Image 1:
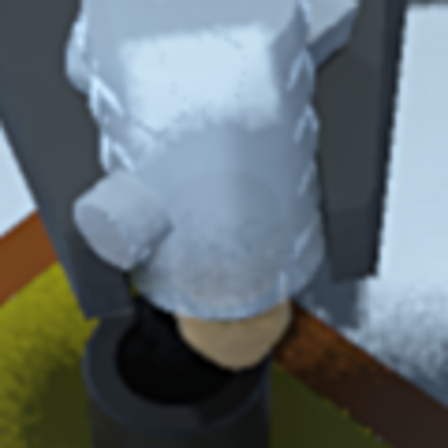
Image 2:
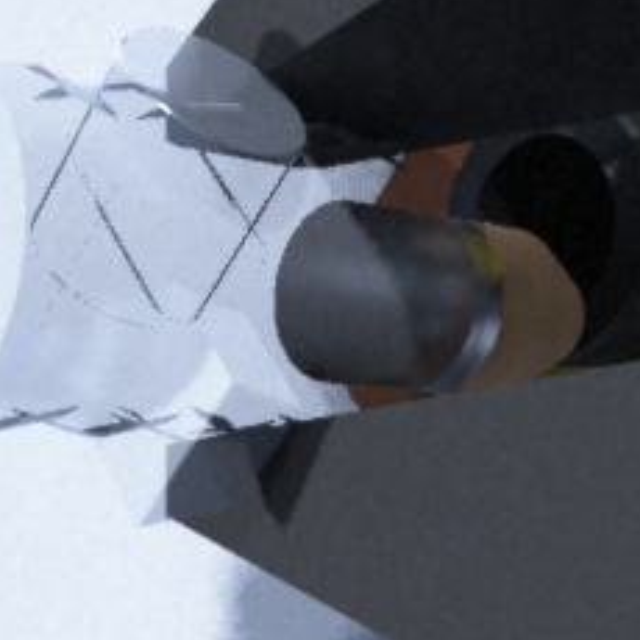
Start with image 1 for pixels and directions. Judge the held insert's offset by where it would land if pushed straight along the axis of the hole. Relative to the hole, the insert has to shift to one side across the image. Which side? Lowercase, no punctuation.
left
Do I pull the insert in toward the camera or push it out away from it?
Pull it in toward the camera, 0.9 mm.
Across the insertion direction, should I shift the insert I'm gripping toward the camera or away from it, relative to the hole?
I should shift it toward the camera.
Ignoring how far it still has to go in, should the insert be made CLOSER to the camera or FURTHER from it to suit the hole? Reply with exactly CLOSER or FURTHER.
CLOSER
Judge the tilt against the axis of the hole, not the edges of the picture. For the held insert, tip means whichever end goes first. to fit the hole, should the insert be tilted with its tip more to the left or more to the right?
left
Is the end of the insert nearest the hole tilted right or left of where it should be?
right
